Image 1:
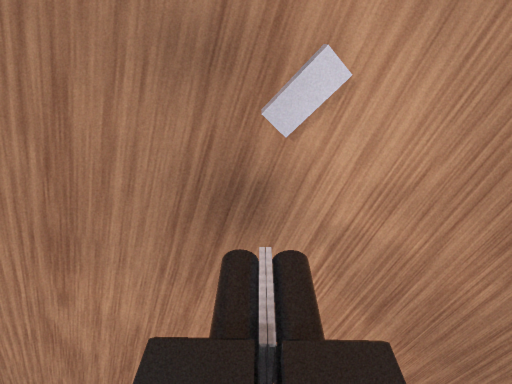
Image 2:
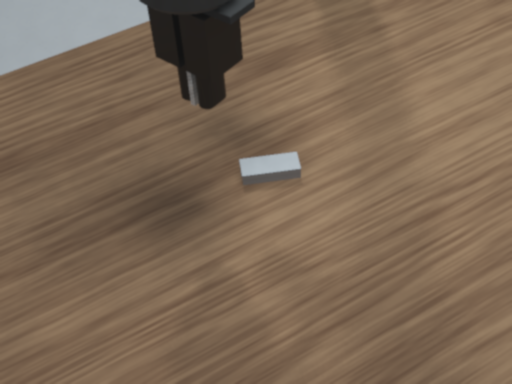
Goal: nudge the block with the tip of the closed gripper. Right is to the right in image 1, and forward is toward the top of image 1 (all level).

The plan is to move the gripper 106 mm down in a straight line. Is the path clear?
No.
